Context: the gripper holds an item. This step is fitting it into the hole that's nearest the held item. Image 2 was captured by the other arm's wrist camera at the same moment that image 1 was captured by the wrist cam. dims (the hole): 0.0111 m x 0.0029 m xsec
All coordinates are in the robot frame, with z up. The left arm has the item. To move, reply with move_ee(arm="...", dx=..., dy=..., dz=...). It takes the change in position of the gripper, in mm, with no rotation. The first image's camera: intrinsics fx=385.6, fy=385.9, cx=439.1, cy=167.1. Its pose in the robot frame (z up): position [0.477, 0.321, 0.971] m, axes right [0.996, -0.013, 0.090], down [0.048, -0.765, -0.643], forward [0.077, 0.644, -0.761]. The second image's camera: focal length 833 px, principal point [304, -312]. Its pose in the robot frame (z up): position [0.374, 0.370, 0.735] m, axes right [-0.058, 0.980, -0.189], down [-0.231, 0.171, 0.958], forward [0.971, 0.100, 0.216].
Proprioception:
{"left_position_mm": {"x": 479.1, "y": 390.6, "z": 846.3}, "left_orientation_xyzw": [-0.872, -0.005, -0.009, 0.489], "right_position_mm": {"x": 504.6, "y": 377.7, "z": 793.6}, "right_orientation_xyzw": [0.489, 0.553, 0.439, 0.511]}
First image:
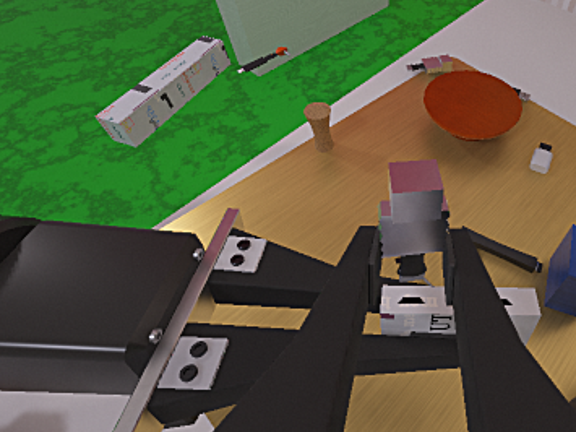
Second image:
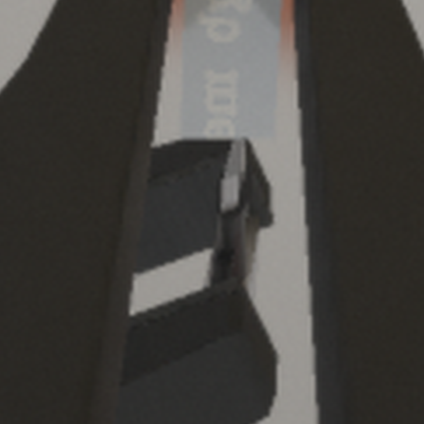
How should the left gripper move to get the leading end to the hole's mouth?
move_ee(arm="left", dx=0.5, dy=-3.6, dz=-12.8)
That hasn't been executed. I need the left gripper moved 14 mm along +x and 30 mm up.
move_ee(arm="left", dx=14.0, dy=0.0, dz=30.0)
